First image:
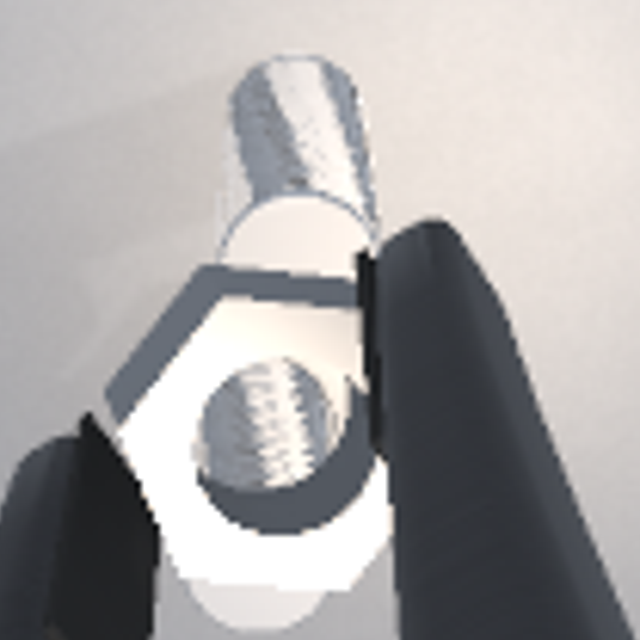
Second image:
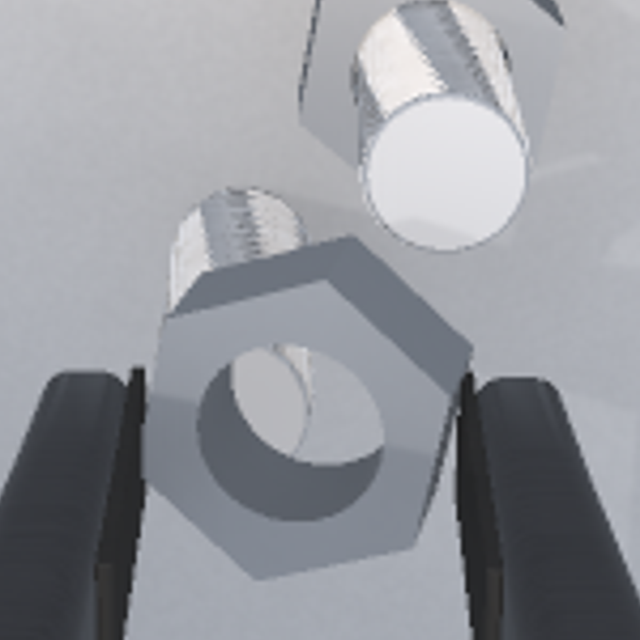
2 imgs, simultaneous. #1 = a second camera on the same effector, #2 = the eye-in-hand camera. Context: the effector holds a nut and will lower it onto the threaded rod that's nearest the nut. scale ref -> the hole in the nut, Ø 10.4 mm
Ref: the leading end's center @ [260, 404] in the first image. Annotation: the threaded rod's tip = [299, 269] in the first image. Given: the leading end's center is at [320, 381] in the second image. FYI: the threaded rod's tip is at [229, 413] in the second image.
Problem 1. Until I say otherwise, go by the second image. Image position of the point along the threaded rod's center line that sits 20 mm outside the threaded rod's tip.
[217, 551]
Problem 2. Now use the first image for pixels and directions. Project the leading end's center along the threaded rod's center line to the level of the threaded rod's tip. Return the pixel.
[260, 370]
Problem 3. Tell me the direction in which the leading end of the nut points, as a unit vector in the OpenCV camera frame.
[-0.15, -0.28, 0.95]
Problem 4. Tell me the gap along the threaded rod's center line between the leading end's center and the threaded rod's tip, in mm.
5 mm
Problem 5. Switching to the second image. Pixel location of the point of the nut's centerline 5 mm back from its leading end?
[302, 412]
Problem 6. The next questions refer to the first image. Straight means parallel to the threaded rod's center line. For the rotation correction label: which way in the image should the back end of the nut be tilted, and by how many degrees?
Left, 10°
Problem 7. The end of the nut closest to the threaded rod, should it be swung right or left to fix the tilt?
It should be swung right.
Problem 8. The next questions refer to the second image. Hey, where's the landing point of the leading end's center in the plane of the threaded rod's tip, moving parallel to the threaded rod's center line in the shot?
[320, 349]
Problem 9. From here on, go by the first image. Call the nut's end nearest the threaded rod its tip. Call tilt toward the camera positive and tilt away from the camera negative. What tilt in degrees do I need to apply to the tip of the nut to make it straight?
+6°
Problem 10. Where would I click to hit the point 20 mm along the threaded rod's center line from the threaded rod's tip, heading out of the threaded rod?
[302, 398]
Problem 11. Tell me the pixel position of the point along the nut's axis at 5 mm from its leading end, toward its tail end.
[274, 429]
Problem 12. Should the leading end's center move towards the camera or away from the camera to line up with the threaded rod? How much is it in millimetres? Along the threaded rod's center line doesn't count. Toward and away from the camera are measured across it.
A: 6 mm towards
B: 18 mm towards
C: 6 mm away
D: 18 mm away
A
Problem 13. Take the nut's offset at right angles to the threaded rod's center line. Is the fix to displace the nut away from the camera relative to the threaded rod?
No
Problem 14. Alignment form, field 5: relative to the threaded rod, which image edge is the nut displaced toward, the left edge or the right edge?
Left edge
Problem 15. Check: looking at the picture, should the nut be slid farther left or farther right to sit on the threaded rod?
Farther right
